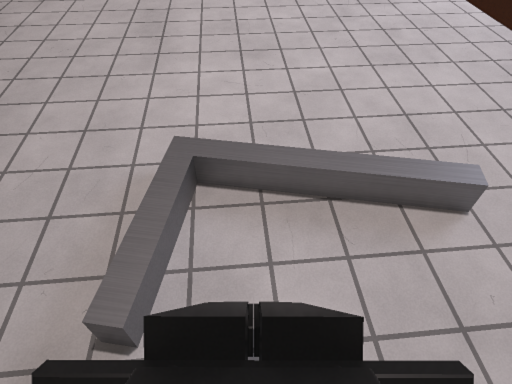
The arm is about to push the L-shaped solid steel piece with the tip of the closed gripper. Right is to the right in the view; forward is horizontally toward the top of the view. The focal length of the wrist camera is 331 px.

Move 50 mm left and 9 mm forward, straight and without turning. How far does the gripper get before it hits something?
About 34 mm

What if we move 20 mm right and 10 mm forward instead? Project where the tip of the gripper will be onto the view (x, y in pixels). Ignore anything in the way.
(305, 291)

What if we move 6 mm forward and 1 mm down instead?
(253, 300)

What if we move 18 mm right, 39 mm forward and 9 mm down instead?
(292, 241)

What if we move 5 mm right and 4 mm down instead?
(265, 320)
